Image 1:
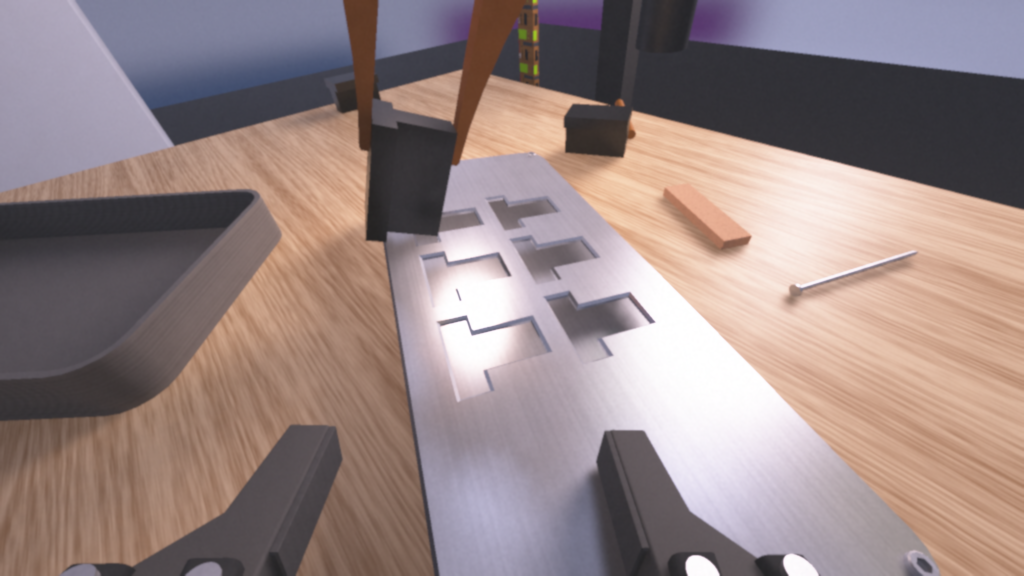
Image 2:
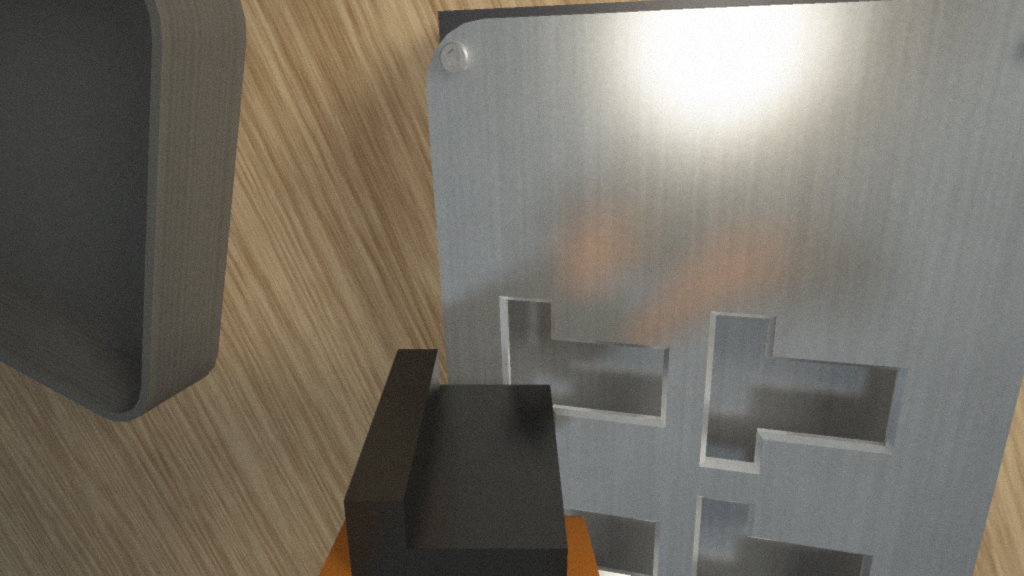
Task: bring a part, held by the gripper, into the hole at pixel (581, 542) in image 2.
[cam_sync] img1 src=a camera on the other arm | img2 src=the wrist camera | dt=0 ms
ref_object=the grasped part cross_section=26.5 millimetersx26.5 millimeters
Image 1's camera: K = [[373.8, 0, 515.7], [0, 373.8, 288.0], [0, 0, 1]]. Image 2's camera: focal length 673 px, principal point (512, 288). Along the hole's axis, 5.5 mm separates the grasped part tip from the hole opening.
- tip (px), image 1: (401, 224)
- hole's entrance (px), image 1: (466, 271)
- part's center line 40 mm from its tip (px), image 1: (414, 119)
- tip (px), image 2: (475, 415)
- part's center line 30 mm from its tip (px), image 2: (465, 531)
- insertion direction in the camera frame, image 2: [0.28, -0.34, 0.90]
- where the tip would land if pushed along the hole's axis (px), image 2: (485, 400)
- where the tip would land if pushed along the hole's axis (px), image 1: (404, 236)
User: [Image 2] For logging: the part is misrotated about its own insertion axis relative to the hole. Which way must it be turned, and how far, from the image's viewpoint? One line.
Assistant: counterclockwise 2 degrees
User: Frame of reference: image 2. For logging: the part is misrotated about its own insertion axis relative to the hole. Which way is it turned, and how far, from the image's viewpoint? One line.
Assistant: clockwise 2 degrees
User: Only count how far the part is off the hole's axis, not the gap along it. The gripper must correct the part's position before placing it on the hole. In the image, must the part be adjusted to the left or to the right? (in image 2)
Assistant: To the right
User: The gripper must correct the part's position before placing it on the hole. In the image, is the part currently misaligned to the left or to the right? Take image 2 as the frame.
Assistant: To the left
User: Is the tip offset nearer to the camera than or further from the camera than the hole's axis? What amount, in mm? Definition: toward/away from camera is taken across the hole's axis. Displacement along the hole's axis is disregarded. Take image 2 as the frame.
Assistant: nearer, 21 mm
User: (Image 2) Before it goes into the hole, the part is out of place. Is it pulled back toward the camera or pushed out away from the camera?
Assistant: Pulled back
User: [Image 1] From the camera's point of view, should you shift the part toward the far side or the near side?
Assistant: The near side
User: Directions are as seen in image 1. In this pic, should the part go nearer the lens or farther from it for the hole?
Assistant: Nearer
